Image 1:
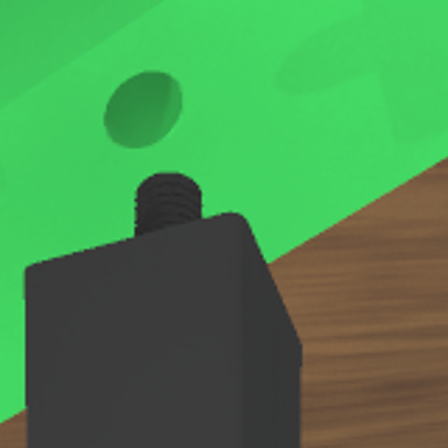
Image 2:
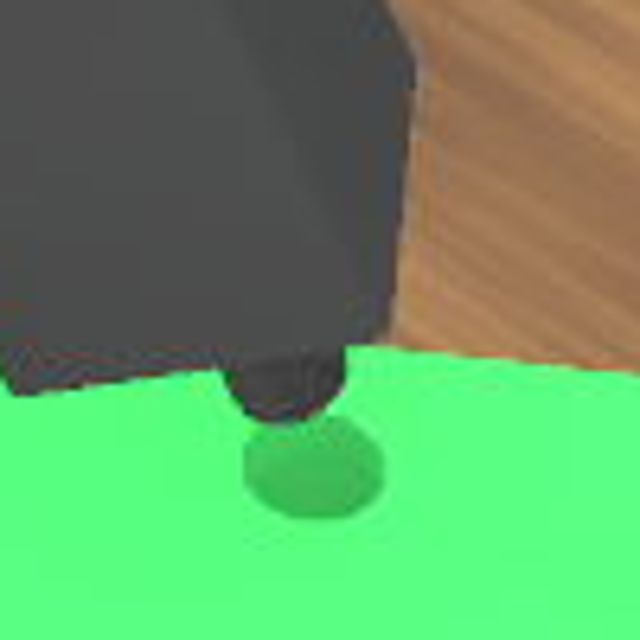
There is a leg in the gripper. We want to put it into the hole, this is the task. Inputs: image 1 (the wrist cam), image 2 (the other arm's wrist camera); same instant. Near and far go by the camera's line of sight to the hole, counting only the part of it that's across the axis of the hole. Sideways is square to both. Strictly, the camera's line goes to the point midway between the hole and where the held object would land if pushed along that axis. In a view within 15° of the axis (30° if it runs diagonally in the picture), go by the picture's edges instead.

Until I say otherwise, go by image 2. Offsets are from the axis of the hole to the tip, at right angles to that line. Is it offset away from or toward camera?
Toward
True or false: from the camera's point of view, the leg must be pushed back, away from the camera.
True
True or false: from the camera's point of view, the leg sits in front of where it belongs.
True
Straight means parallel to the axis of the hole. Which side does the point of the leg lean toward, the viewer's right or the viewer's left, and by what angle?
The viewer's right, 21.1°
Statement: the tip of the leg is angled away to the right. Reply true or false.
true
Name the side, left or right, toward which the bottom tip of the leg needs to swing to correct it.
left
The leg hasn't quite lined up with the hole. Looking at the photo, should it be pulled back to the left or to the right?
It should be pulled back to the right.
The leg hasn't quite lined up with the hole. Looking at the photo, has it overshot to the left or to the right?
It has overshot to the left.
